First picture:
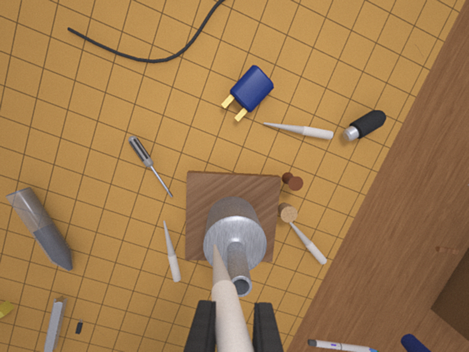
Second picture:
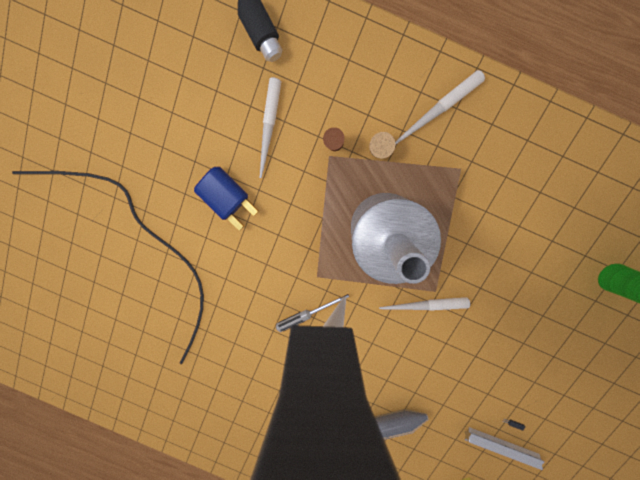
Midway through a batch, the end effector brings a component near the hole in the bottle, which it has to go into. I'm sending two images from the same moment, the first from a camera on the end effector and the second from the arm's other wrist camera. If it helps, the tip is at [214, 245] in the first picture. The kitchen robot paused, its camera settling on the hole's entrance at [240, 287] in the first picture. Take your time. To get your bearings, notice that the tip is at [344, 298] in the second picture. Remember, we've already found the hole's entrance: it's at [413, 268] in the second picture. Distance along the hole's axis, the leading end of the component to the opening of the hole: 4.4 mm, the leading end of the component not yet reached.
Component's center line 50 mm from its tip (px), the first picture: [223, 289]
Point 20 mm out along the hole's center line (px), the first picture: [243, 308]
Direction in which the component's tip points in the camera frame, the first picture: [-0.17, -0.08, 0.98]
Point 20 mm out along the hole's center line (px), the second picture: [423, 282]
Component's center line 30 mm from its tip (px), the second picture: [336, 319]
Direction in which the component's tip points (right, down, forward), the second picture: [0.20, -0.11, 0.97]
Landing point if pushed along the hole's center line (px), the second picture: [344, 295]
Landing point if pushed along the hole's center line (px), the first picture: [214, 242]
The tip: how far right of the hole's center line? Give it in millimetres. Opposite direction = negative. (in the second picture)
-40
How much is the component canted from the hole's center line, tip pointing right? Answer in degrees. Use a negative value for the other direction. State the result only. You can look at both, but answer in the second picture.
4
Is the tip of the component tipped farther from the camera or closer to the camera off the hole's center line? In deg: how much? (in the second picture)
Farther, 8°
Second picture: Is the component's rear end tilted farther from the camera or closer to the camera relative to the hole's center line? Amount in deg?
Closer, 8°
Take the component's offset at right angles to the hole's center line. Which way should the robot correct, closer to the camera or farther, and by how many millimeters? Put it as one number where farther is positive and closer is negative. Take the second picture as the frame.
-5 mm
